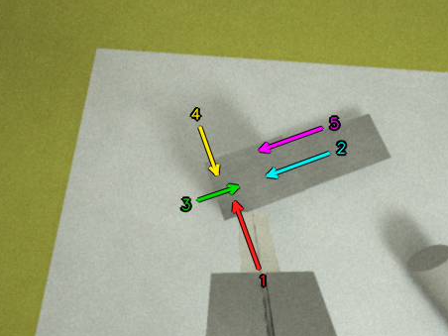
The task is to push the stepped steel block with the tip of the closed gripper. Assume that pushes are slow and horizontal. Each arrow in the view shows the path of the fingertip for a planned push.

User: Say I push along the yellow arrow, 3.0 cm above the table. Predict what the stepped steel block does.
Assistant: It slides, and turns counterclockwise by about 20° (seen from above).
